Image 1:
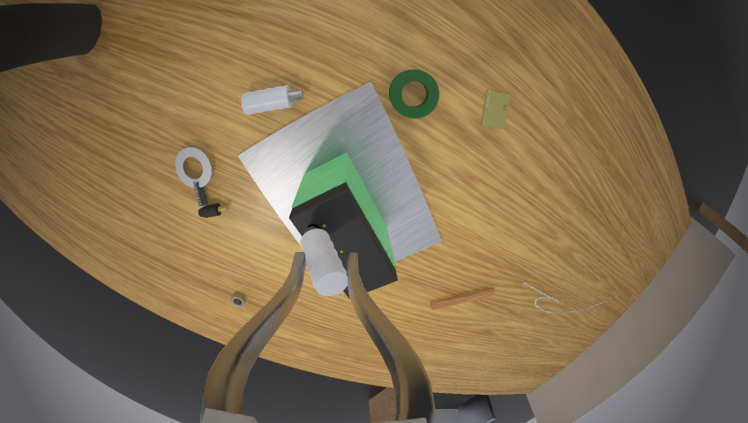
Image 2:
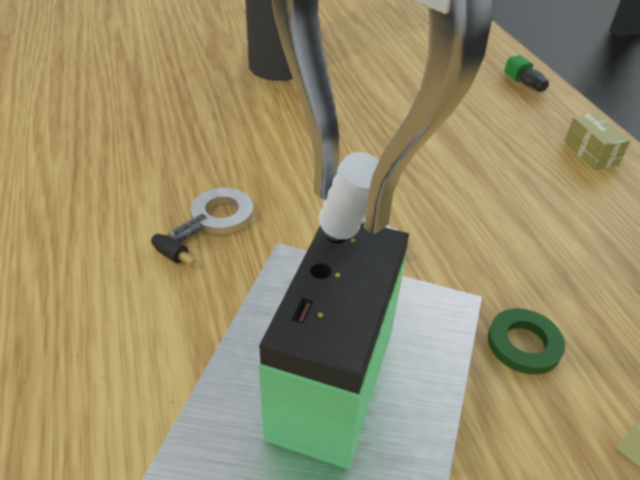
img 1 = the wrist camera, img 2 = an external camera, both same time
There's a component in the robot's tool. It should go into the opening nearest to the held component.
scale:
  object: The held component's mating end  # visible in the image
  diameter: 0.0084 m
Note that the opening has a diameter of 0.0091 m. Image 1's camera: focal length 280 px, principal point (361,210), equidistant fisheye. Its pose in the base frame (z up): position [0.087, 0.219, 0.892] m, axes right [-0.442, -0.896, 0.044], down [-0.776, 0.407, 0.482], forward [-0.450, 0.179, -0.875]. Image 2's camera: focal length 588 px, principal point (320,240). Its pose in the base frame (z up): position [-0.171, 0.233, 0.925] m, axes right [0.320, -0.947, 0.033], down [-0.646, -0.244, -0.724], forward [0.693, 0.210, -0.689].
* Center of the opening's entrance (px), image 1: (314,230)
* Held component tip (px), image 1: (311,232)
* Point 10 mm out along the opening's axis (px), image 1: (312,239)
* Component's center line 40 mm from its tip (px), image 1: (328,275)
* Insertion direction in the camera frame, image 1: [-0.04, -0.48, 0.87]
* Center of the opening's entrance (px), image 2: (337,236)
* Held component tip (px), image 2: (334,232)
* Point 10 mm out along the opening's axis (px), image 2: (338,219)
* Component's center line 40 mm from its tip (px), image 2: (358,180)
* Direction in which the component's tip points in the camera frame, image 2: [-0.22, 0.50, 0.84]
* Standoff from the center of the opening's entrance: 1.4 mm
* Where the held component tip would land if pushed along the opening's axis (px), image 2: (333,235)
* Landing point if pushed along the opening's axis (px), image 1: (311,230)

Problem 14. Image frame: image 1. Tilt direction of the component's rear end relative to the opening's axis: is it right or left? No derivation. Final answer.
Right

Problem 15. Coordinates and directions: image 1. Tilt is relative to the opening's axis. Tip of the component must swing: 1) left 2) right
2

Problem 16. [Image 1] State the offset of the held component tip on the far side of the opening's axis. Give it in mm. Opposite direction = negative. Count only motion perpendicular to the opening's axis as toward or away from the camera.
0.8

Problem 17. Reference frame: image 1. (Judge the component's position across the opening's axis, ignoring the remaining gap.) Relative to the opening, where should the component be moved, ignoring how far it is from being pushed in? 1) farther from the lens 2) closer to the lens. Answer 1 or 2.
2

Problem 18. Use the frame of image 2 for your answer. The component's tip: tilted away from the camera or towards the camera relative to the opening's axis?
Away

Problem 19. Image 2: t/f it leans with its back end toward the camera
true
